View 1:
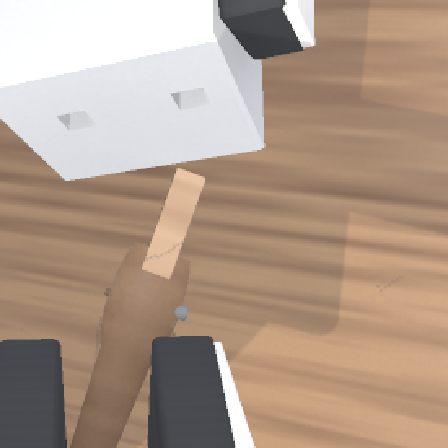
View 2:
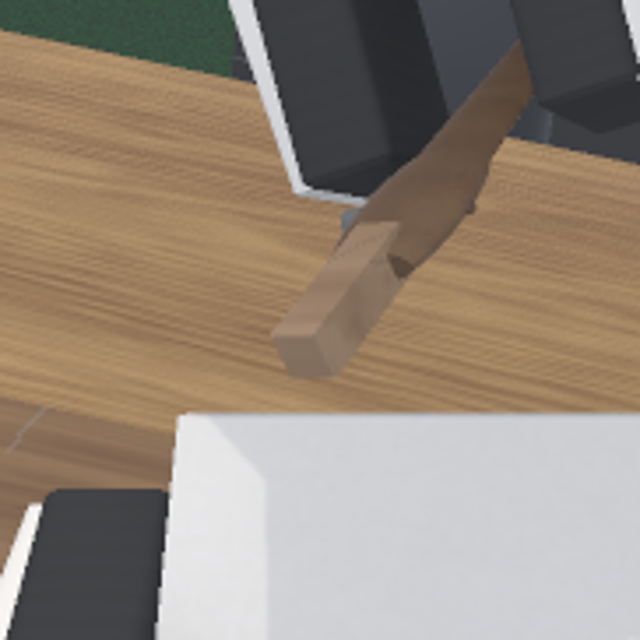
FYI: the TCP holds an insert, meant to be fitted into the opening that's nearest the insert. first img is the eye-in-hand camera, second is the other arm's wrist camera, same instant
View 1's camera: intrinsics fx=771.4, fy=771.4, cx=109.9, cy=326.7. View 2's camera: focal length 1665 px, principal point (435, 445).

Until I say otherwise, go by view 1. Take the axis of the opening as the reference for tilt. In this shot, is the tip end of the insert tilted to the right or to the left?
It's tilted to the right.

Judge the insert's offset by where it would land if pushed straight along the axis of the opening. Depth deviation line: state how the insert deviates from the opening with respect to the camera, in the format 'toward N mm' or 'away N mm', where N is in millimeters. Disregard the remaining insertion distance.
toward 1.1 mm

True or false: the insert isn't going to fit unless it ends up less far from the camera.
False

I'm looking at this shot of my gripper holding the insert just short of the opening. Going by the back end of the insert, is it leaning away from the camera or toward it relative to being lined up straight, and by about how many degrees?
Away from the camera, 19°

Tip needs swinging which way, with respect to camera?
Away from the camera.
